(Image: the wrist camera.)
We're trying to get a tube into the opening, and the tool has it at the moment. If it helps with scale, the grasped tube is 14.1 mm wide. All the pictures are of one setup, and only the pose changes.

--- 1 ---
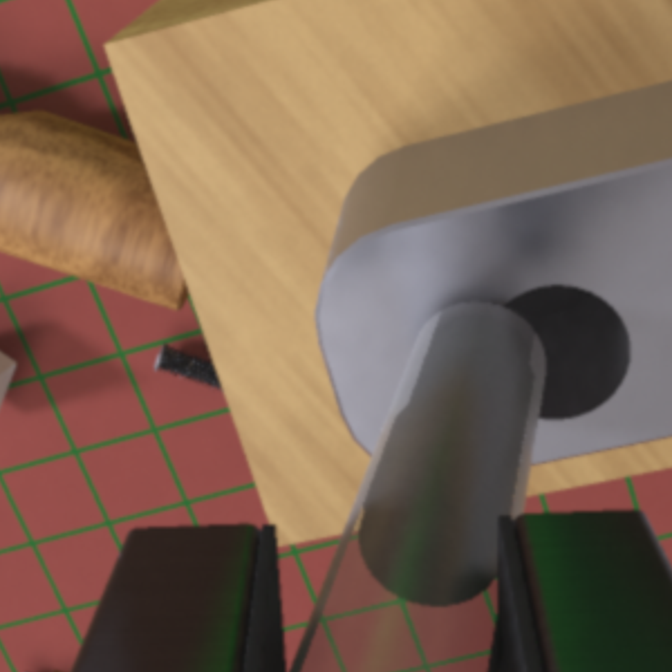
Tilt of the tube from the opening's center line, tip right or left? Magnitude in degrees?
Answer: right, 7°

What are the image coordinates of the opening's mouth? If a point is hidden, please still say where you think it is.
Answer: [555, 353]

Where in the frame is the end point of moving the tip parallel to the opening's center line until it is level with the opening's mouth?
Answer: [479, 356]

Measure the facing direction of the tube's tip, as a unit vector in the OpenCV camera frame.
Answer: [0.17, -0.38, 0.91]

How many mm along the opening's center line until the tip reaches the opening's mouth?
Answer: 0.9 mm

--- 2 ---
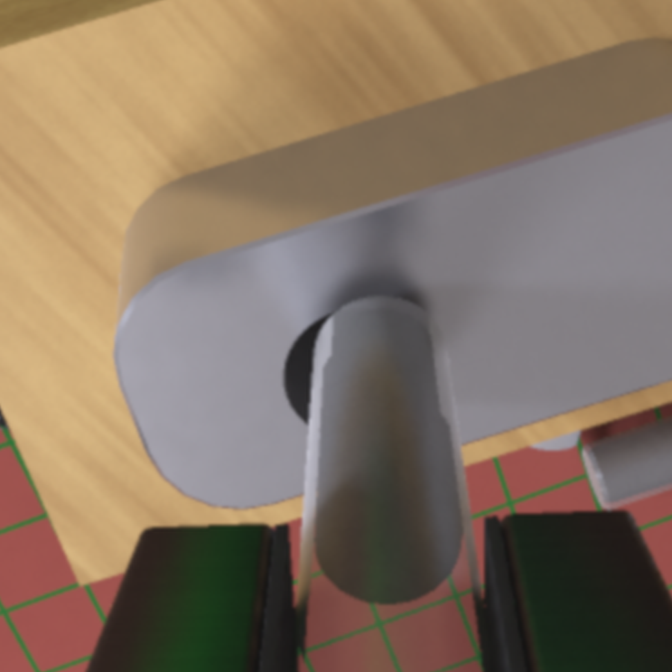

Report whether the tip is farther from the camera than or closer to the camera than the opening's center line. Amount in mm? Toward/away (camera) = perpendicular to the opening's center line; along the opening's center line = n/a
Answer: closer, 2.9 mm

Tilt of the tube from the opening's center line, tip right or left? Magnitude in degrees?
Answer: right, 7°

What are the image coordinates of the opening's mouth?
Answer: [355, 374]

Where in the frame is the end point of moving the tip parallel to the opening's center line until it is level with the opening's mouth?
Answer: [377, 342]

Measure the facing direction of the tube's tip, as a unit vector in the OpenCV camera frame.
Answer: [-0.02, -0.39, 0.92]

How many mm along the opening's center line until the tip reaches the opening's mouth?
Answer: 2.9 mm

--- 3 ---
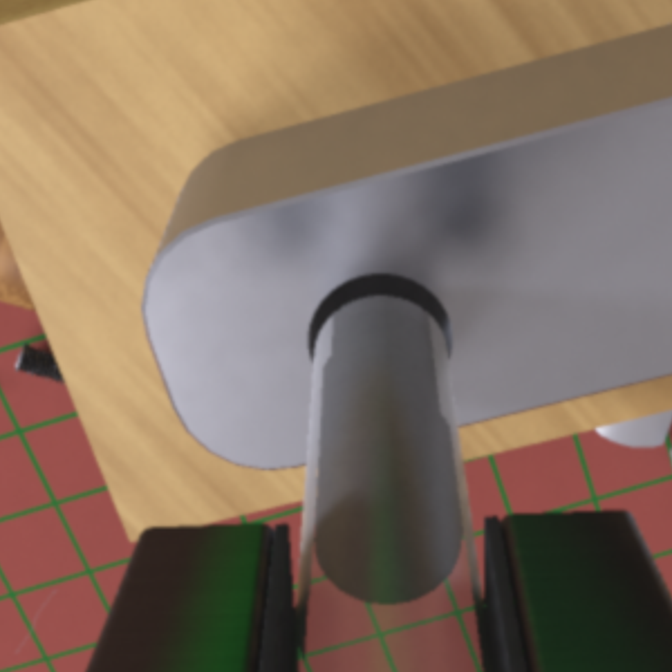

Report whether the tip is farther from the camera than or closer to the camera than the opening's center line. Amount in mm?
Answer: 0.0 mm

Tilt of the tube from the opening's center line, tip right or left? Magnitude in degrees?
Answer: 0°

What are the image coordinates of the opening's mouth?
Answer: [380, 340]

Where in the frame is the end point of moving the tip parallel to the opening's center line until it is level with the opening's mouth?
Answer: [380, 340]

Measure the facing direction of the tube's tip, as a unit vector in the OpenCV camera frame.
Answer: [-0.02, -0.39, 0.92]

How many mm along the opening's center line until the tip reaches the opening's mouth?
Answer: 3.3 mm

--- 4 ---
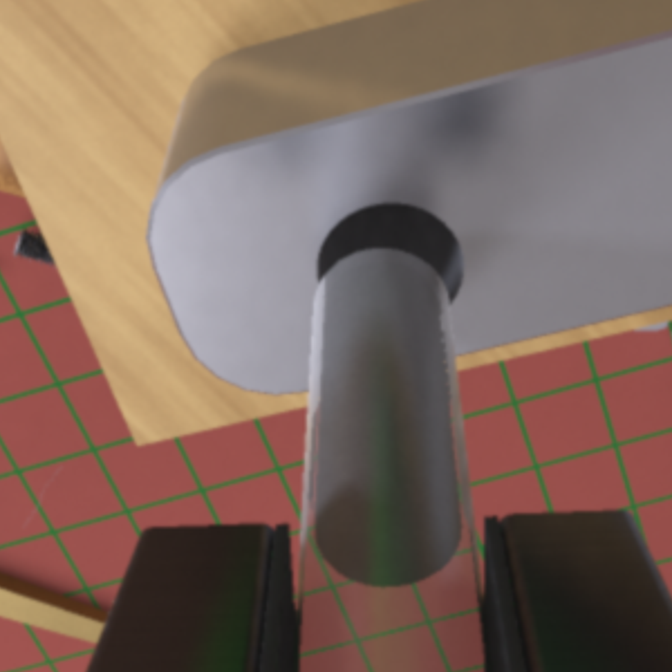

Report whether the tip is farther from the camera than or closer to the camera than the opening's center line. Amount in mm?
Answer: farther, 1.6 mm

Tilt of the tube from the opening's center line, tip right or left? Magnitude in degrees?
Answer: 0°

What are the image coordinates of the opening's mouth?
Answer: [390, 269]

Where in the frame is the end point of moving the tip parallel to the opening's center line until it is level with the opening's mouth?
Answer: [380, 282]

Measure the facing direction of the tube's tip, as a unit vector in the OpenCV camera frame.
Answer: [-0.02, -0.51, 0.86]

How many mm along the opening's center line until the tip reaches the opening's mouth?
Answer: 4.6 mm

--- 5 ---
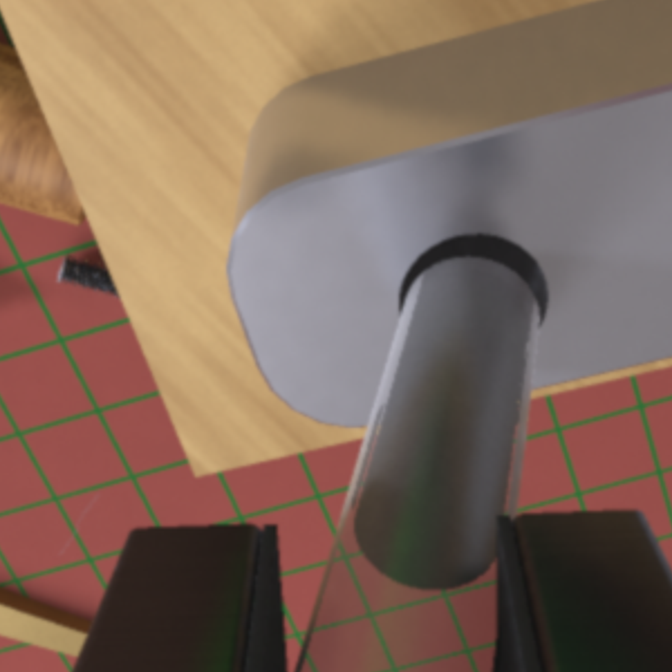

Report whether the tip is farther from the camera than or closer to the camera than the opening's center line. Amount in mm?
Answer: farther, 0.7 mm

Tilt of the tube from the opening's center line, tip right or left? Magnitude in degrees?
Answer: right, 10°

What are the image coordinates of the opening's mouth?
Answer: [473, 301]

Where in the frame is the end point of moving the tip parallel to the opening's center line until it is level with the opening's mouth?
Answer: [471, 307]

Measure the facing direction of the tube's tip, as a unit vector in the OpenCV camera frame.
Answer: [0.15, -0.48, 0.86]

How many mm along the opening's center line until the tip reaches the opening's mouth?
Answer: 1.3 mm
